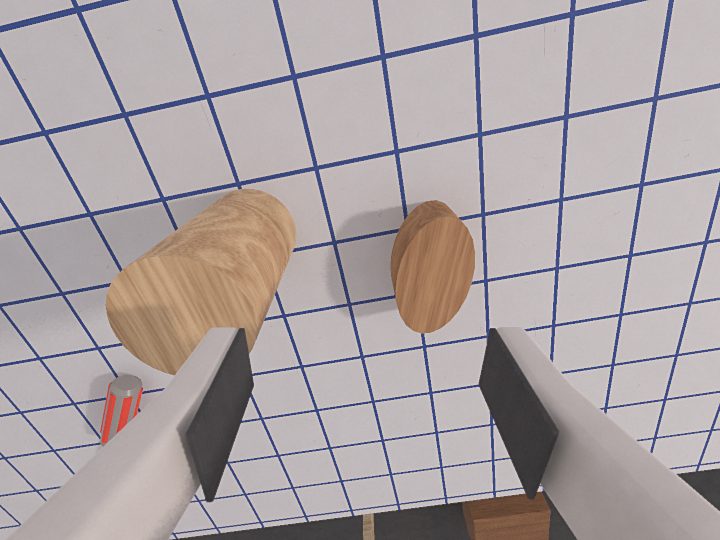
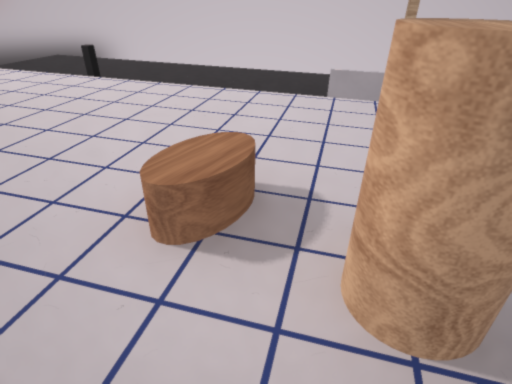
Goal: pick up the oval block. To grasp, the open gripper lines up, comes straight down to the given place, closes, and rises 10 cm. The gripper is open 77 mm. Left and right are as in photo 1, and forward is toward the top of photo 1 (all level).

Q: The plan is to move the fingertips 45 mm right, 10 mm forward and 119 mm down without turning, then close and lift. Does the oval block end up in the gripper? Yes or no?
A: Yes
